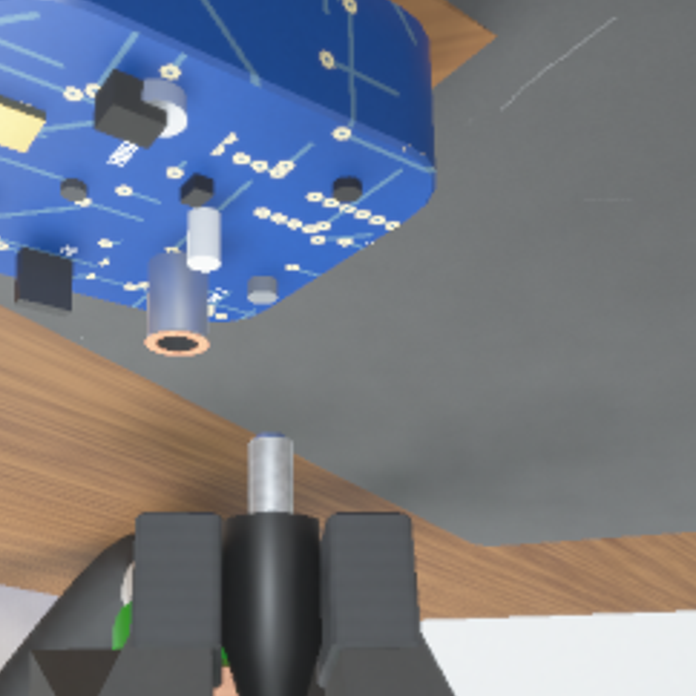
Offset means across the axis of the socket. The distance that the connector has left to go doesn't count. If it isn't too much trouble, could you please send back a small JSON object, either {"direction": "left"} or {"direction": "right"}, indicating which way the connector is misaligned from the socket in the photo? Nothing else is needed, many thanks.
{"direction": "right"}

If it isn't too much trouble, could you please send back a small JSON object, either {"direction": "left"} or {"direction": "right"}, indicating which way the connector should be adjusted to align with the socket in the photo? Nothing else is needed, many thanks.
{"direction": "left"}

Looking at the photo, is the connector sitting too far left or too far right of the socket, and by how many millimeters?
Too far right, 12.7 mm

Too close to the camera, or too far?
Too close.

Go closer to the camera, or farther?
Farther.

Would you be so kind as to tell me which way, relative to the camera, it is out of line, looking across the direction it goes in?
Toward the camera
